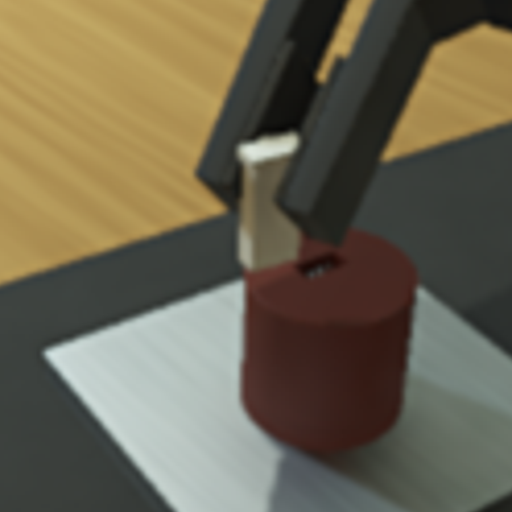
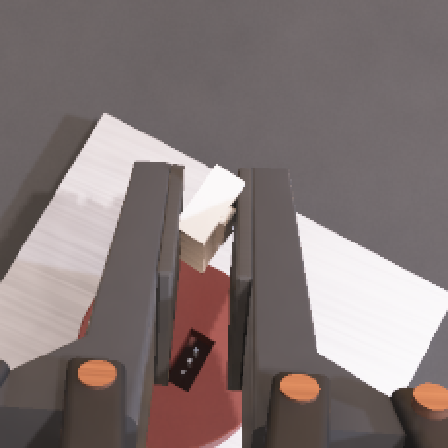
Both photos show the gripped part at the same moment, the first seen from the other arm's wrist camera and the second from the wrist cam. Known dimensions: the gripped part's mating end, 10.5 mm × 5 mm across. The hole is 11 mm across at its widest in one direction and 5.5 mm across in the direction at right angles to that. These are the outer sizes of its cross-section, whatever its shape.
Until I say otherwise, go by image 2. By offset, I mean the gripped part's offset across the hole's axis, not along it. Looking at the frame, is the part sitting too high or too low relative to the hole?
Too high
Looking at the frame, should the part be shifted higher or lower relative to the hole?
Lower
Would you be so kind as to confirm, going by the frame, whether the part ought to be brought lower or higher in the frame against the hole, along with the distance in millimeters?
Lower, 20 mm
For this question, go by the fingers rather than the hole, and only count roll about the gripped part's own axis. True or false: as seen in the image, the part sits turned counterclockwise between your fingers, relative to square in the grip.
False
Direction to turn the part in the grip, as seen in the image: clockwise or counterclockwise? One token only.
counterclockwise
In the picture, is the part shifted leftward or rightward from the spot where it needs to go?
It's shifted rightward.
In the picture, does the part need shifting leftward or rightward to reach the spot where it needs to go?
It needs shifting leftward.
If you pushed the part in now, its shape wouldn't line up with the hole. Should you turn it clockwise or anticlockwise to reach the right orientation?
Turn it anticlockwise.
